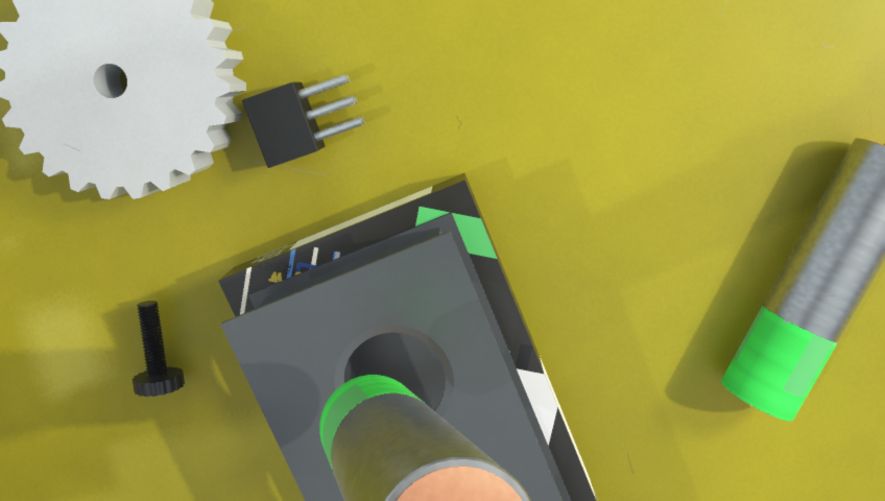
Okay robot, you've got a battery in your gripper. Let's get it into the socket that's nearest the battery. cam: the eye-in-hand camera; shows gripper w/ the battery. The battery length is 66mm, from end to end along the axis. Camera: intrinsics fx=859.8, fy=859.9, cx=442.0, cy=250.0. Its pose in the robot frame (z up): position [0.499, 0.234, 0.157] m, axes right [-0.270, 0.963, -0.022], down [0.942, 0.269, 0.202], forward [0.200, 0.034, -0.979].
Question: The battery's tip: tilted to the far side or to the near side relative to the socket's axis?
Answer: far side
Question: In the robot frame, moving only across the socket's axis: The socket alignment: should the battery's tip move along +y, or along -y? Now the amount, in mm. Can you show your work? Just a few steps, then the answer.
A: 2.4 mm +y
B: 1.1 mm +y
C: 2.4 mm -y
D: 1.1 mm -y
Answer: Move right ≈ 2.4 mm, along [-0.04, 1.00, 0.00]
Move to the far side ≈ -0.1 mm, along [1.00, 0.04, 0.00]
y: 2.4 × 1.0 + -0.1 × 0.04 = 2.4 mm
Final answer: A
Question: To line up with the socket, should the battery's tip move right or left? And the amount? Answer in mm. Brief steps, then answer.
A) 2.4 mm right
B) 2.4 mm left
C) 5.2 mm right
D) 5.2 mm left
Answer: Tip at (371,425), socket at (394,382)
Gap along the axis ≈ 23.1 mm
Pushed straight in, it lands at (382,380)
Its miss has a component of 11.6 px left
Scale that way ≈ 4.89 px/mm
Offset = 11.6 / 4.89 = 2.4 mm
Final answer: A
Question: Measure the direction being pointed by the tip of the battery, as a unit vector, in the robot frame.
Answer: [0.26, -0.18, -0.95]
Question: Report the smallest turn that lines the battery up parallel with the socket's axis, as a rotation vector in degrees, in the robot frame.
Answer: [10, 15, 0]
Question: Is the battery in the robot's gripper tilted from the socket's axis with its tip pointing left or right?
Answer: left
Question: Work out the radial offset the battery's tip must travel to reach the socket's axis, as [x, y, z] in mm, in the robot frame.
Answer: [-0.2, 2.4, 0.0]
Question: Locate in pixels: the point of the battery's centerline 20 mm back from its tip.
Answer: (389,450)
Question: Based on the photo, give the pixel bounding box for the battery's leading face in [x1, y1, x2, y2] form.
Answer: [319, 374, 421, 477]
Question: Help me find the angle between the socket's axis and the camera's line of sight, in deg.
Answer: 21
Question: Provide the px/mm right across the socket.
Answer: 4.9
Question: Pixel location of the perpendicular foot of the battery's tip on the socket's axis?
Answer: (384,428)
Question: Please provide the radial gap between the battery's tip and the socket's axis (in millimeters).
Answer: 2.4
